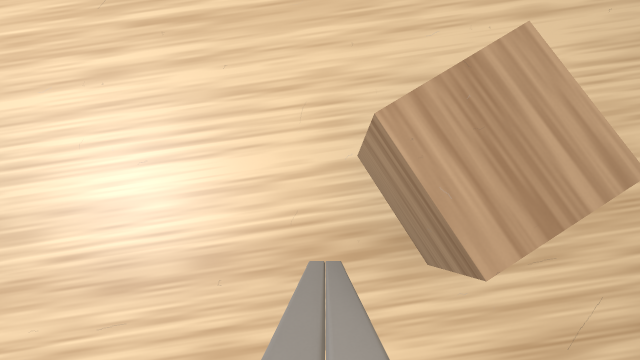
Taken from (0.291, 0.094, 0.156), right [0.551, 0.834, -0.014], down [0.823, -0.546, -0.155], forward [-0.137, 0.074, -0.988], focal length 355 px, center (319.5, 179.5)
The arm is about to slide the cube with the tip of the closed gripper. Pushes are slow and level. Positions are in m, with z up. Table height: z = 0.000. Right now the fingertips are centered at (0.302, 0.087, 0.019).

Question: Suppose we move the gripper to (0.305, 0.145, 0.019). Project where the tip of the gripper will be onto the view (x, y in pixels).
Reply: (454, 193)

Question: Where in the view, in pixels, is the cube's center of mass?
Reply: (469, 163)

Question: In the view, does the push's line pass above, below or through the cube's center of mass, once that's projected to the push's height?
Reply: Below it

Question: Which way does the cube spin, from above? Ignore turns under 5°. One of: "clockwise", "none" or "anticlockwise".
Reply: anticlockwise
